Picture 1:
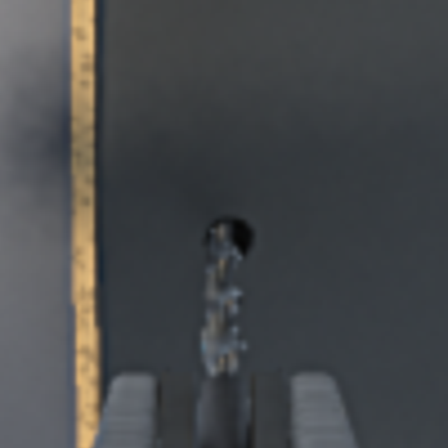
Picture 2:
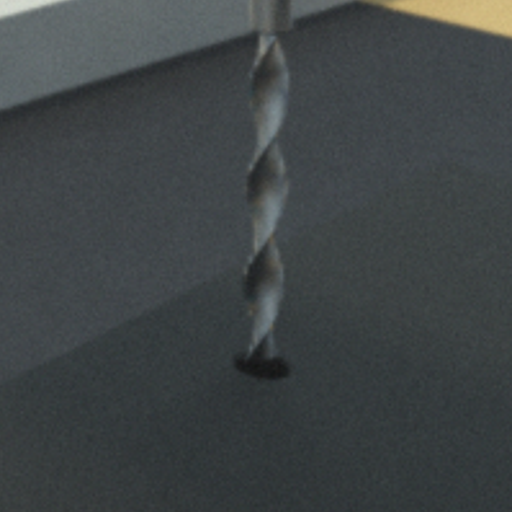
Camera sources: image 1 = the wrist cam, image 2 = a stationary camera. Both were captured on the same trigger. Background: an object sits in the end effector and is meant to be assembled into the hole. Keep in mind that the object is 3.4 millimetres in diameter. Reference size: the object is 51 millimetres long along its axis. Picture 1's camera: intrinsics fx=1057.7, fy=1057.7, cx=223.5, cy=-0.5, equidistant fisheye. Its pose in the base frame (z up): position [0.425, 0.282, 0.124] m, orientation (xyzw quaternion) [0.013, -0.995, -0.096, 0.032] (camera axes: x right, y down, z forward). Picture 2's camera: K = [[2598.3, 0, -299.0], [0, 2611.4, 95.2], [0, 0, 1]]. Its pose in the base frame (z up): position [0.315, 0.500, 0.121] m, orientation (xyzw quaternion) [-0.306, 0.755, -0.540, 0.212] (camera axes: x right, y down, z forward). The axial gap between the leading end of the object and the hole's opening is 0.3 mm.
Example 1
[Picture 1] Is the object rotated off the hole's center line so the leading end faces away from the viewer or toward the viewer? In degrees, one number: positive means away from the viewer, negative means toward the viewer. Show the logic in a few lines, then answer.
Leading end at [224, 234]
30 mm back along its center line: [224, 402]
If it were straight, that would be at [282, 400]
The difference has a component of 14.6 px toward the viewer
At about 11.39 px/mm, that's 14.6 / 11.39 = 1.3 mm
Its tail end leans asin(1.3 / 30) = 2° that way, so its leading end points away from the viewer
Answer: 2
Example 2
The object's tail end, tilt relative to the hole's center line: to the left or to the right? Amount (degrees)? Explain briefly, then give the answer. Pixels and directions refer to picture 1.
Leading end at [224, 234]
30 mm back along its center line: [224, 402]
If it were straight, that would be at [282, 400]
The difference has a component of 55.3 px to the left
At about 14.05 px/mm, that's 55.3 / 14.05 = 3.9 mm
Its tail end leans asin(3.9 / 30) = 7° that way, so its leading end points to the right
Answer: left, 7°
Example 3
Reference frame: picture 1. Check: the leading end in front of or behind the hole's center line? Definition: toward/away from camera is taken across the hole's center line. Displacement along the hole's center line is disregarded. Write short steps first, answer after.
Picture 1: leading end at [224, 234], hole at [230, 240]
Picture 2: leading end at [261, 356], hole at [262, 365]
Let g be the gap along the axis, d the offset away from picture 1's camera, and s the offset to the right in picture 1
s ≈ -0.4 mm
In picture 1 it looks -0.7 mm out along the axis: 0.43 g + 0.9 d = -0.7
In picture 2 it looks 0.7 mm out along the axis: 0.9 g - 0.44 d - 0.07 s = 0.7
Solving: g = 0.3 mm, d = -0.9 mm
Answer: in front
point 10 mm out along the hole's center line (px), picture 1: [246, 285]
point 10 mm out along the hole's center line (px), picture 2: [280, 256]
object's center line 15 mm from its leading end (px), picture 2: [265, 186]
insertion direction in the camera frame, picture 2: [-0.07, 0.92, 0.38]
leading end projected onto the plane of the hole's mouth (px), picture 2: [260, 359]
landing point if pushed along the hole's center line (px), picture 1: [223, 233]
